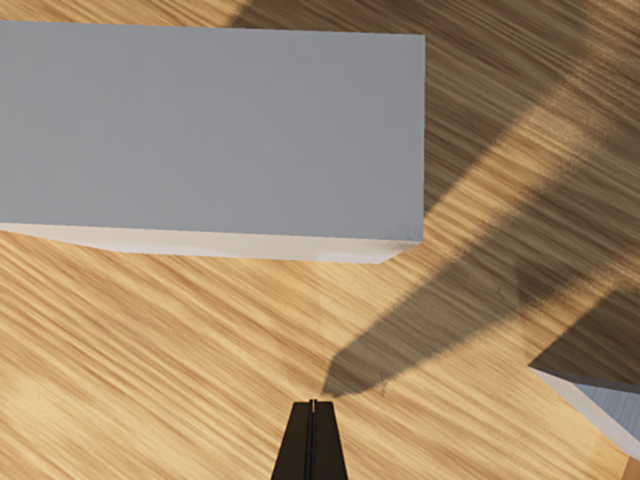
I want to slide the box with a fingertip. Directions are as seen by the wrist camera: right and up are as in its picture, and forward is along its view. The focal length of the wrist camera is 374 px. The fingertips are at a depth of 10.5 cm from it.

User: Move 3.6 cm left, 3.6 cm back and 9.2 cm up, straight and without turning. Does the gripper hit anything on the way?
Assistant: Yes

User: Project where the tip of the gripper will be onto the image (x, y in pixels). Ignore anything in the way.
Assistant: (116, 0)

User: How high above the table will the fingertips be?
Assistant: 5.6 cm

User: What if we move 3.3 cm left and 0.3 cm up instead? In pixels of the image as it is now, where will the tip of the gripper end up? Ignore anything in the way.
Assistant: (197, 399)

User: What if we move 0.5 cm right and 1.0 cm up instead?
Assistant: (330, 376)
